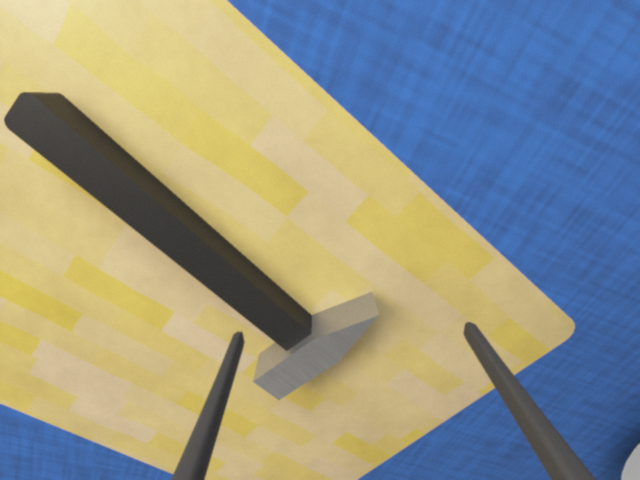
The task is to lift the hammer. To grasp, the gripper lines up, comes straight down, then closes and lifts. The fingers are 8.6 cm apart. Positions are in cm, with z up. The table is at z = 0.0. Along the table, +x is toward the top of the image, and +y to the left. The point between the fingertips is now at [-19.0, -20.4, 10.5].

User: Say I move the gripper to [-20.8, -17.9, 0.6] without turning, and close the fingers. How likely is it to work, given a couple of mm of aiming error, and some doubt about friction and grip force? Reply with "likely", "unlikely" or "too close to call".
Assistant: unlikely

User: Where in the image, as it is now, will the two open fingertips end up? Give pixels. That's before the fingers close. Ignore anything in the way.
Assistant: [241, 258] and [364, 252]

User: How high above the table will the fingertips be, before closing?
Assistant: 0.6 cm
